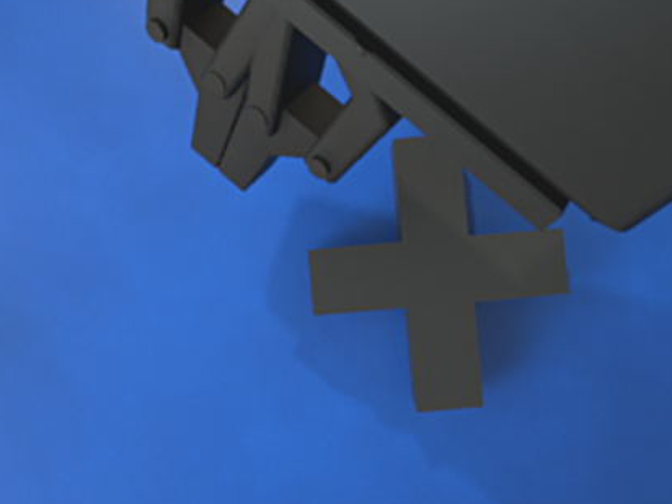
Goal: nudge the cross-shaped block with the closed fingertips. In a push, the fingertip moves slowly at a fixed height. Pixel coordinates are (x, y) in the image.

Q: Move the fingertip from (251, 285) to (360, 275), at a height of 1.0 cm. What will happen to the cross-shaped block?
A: It slides along with almost no turn.
